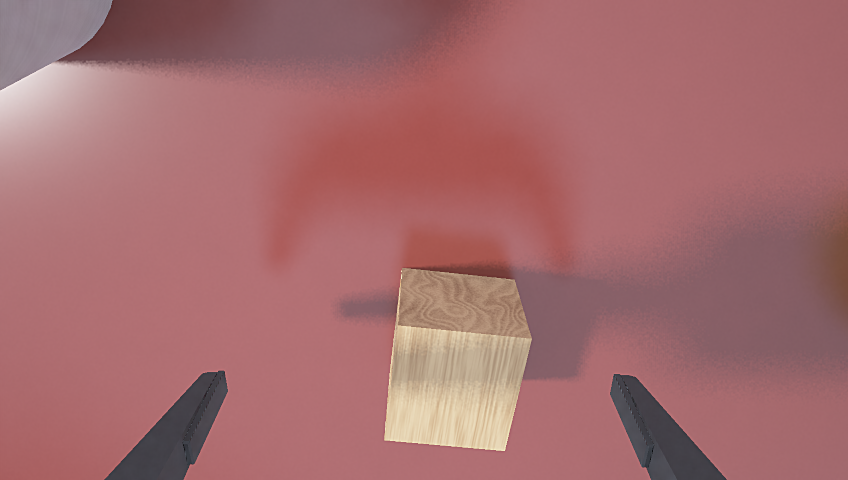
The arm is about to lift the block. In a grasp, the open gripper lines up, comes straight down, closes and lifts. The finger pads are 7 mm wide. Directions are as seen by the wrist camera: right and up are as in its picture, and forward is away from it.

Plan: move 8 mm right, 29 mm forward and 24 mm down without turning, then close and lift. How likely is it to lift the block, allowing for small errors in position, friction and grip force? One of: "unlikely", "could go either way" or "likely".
unlikely

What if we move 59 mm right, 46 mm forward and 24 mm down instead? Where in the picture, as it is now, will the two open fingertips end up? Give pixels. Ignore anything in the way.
(443, 417) and (737, 419)

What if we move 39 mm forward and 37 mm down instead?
(267, 463) and (573, 465)

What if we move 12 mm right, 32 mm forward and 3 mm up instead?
(299, 347) and (617, 350)

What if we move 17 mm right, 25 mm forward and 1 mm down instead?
(309, 364) and (638, 366)

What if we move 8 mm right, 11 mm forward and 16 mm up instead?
(266, 315) and (625, 318)
